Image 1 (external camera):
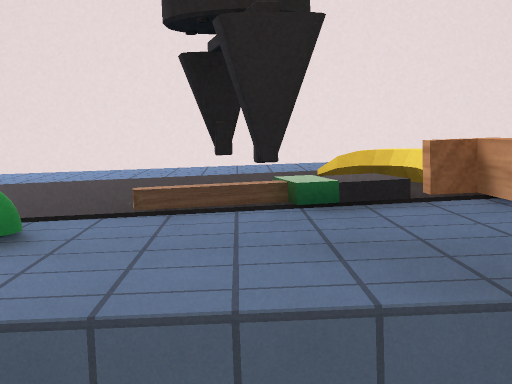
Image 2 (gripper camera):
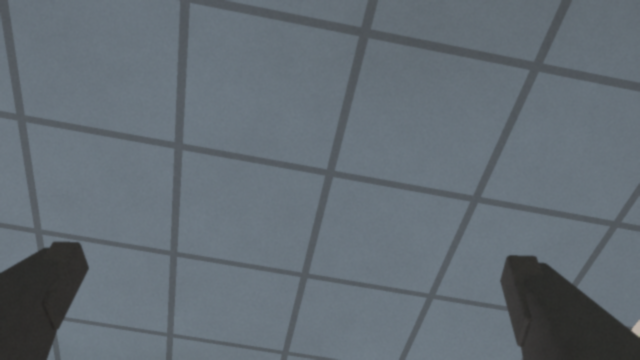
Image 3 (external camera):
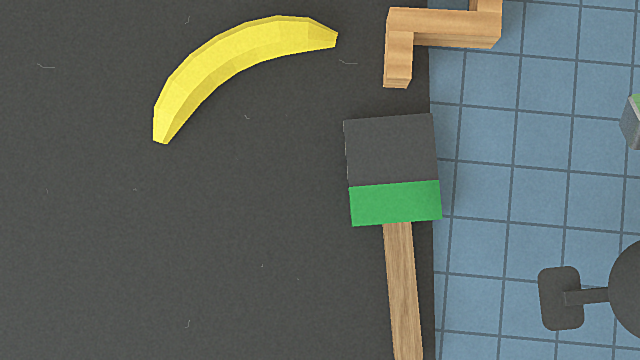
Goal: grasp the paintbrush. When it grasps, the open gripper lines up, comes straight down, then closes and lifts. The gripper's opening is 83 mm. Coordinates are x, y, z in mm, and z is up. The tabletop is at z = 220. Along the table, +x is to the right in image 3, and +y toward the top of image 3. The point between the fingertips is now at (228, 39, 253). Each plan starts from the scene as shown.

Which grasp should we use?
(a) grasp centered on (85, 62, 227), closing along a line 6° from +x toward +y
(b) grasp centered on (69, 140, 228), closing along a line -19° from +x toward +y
(a)

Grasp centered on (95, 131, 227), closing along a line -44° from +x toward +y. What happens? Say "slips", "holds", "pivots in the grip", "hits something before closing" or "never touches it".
slips

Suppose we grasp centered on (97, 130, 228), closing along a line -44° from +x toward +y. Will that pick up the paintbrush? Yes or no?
No

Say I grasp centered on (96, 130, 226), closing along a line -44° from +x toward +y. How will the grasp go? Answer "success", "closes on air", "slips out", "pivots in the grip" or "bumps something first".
slips out

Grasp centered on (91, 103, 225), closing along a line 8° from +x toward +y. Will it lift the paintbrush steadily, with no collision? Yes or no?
Yes

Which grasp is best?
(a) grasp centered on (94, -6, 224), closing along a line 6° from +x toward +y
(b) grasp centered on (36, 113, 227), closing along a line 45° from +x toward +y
(a)

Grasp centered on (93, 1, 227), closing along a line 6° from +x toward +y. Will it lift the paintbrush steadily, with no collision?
Yes

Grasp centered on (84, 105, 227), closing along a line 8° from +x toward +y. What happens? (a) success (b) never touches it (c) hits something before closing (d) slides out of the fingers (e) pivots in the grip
a

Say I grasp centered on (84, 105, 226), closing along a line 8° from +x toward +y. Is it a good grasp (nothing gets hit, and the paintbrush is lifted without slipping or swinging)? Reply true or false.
true
